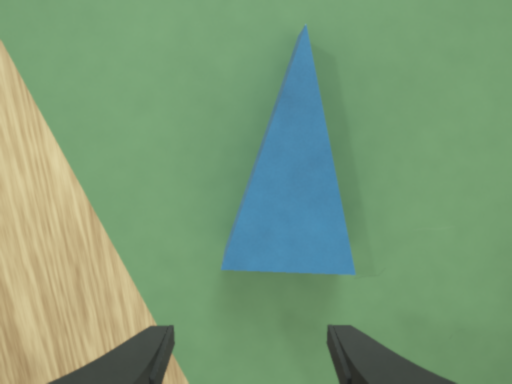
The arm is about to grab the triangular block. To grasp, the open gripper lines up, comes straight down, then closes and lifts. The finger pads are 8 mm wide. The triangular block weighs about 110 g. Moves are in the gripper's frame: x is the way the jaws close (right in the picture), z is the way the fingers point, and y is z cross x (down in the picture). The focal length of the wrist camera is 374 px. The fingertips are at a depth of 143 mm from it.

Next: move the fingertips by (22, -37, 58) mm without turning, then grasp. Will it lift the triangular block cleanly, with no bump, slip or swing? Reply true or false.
true

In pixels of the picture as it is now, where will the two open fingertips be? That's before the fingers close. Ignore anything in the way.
(237, 203) and (351, 203)

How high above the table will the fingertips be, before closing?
25 mm

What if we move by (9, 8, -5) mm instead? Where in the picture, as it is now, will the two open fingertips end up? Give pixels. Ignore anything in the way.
(197, 359) and (352, 358)

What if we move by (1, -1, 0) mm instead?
(176, 331) and (329, 331)
